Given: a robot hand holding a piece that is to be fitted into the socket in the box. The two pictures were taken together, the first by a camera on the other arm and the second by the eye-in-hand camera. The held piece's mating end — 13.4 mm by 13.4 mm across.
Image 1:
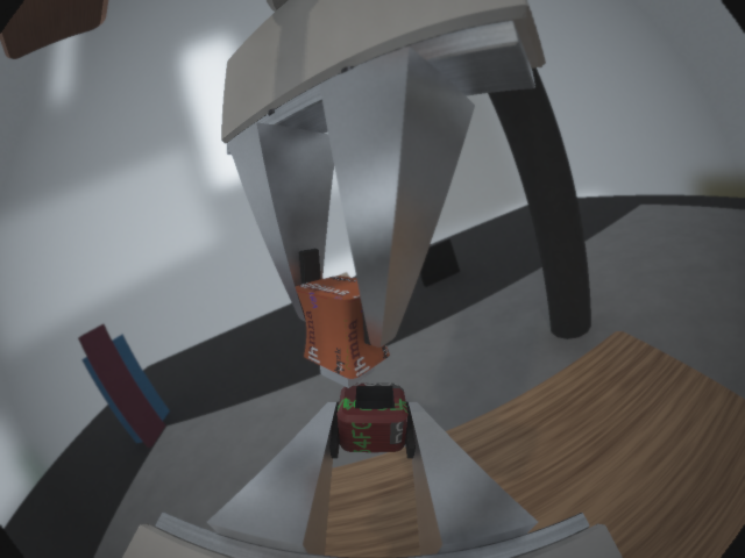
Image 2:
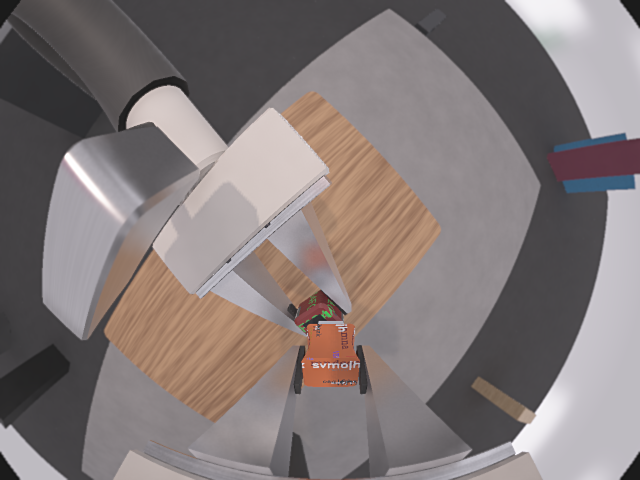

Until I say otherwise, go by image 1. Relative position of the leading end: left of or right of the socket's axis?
Left
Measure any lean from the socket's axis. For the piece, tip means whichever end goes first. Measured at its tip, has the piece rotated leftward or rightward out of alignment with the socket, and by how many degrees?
Rightward, 2.1°
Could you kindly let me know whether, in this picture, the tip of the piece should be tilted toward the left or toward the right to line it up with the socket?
The tip should be tilted toward the left.
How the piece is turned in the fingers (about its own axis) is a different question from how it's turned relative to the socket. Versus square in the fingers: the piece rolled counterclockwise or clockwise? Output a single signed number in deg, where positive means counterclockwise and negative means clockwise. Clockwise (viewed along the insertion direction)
0.0
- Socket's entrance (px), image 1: x=374, y=396
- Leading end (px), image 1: x=347, y=373
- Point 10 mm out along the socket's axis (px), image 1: x=374, y=374
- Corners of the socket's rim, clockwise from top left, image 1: x=356, y=386, x=392, y=385, x=395, y=408, x=354, y=408
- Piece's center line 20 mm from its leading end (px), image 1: x=343, y=322
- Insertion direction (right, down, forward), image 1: [0.00, 0.97, 0.24]
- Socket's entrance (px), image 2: x=318, y=326
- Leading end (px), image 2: x=330, y=330
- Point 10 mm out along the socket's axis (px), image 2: x=317, y=337
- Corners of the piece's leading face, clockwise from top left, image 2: x=319, y=321, x=342, y=321, x=342, y=338, x=319, y=338
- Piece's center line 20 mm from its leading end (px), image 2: x=330, y=355
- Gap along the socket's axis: 10.1 mm
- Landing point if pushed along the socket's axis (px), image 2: x=331, y=319
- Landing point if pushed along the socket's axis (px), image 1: x=349, y=395
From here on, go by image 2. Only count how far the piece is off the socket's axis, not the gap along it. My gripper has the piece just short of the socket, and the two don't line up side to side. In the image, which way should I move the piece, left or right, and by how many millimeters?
Left, 7.3 mm
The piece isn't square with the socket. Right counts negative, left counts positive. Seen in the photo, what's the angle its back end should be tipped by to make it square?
1.7°
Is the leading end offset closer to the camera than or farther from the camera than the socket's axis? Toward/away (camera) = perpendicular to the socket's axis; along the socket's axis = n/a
Closer
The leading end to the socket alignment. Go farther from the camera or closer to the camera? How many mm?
6.2 mm farther
